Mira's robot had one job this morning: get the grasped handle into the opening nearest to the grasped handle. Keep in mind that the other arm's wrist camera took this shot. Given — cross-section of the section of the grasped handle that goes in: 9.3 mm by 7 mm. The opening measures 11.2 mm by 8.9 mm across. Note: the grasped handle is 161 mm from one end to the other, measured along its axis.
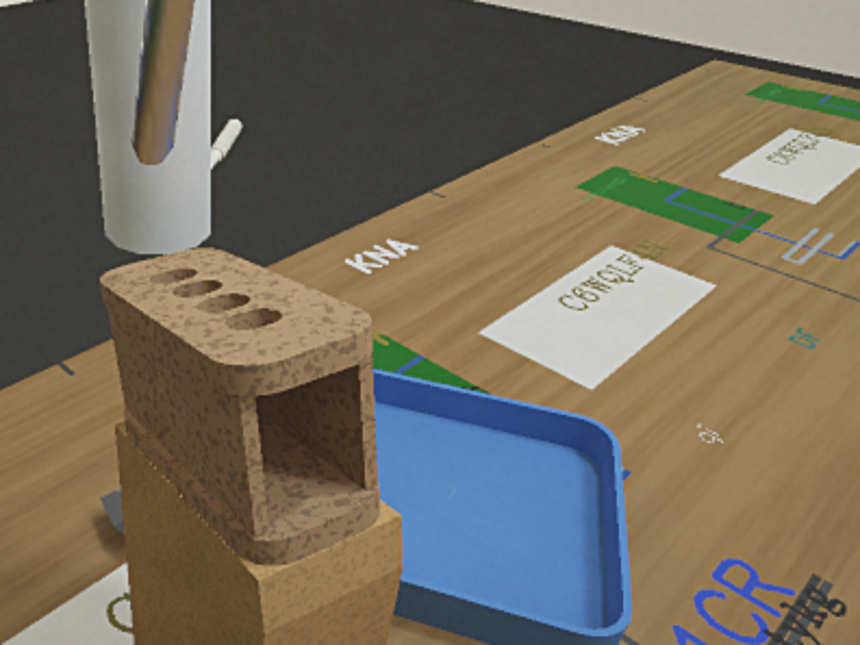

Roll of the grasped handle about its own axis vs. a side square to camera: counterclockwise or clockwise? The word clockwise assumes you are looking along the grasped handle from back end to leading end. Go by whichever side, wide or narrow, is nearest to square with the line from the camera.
Counterclockwise
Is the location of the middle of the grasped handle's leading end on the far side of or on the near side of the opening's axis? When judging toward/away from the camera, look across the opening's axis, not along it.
Far side
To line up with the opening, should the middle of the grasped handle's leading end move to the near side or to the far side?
Near side
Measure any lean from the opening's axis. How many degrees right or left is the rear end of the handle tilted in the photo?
13° right.
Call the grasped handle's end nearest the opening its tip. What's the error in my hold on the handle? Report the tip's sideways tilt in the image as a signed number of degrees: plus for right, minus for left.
-13°
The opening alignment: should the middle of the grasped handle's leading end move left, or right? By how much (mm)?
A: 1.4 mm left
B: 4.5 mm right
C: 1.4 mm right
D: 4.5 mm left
C
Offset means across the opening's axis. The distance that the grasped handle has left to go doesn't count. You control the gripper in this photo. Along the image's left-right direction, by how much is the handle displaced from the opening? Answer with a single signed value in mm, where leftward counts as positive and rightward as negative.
+1.4 mm
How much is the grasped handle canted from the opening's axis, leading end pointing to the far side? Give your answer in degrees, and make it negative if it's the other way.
26
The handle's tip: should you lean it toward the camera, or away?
toward
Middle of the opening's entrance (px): (173, 275)
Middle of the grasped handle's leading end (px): (150, 159)
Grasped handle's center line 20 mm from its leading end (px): (161, 76)
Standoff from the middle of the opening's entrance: 26.2 mm
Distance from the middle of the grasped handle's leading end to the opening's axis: 3.7 mm
